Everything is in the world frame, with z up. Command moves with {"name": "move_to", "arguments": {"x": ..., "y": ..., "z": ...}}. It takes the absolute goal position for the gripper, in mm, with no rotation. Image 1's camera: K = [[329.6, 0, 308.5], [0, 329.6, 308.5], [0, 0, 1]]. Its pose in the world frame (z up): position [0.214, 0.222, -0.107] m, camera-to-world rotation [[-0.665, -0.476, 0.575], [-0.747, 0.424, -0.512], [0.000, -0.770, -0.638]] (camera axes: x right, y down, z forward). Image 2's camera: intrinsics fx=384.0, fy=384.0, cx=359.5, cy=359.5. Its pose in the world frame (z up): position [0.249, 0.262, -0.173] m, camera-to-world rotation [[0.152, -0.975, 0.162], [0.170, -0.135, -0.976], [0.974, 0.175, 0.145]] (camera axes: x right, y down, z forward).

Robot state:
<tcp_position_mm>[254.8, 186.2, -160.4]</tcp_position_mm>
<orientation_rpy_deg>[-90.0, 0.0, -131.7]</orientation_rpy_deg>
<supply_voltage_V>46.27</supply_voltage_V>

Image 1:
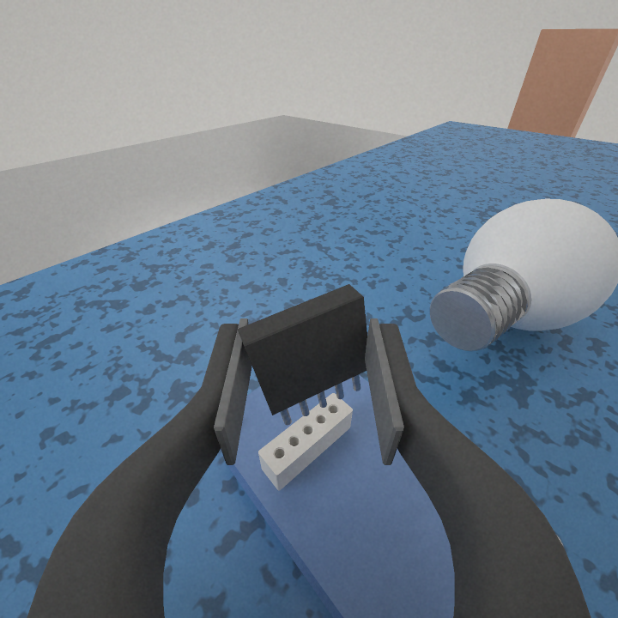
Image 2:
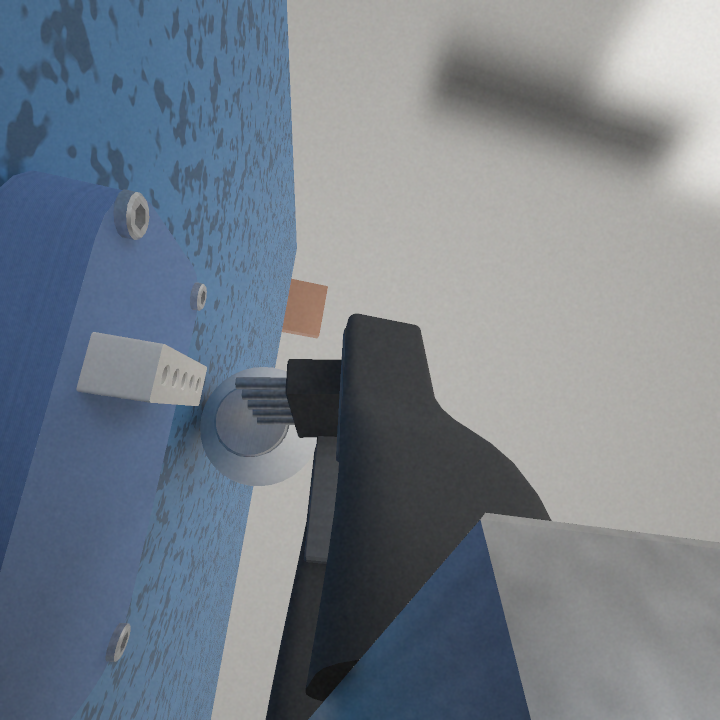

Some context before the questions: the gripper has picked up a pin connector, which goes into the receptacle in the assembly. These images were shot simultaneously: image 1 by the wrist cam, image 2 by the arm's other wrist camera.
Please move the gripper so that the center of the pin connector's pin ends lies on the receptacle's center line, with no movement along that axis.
{"name": "move_to", "arguments": {"x": 257.0, "y": 189.6, "z": -160.4}}
